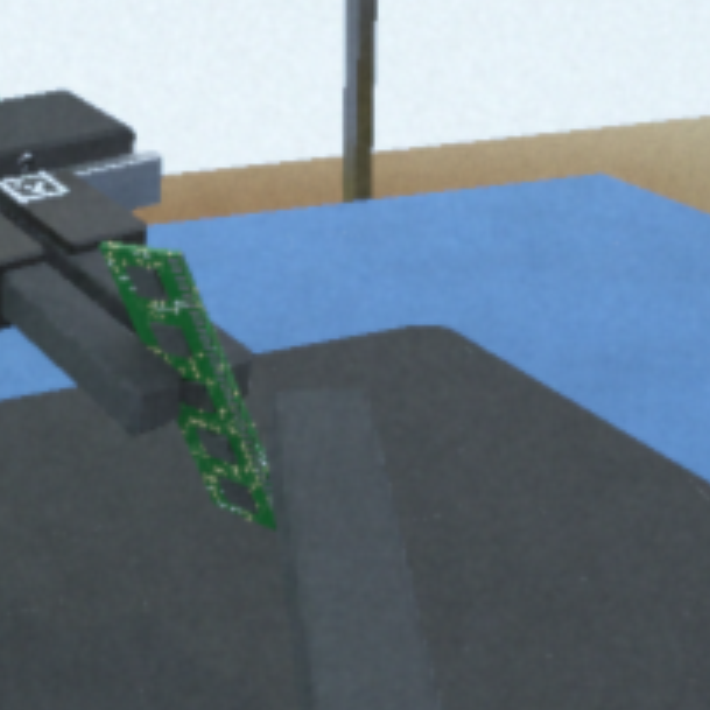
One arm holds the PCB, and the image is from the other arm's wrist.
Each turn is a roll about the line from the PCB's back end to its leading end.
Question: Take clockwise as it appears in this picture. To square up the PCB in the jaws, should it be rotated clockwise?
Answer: yes
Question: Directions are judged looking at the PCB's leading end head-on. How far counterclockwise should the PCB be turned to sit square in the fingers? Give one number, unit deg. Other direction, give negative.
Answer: -17
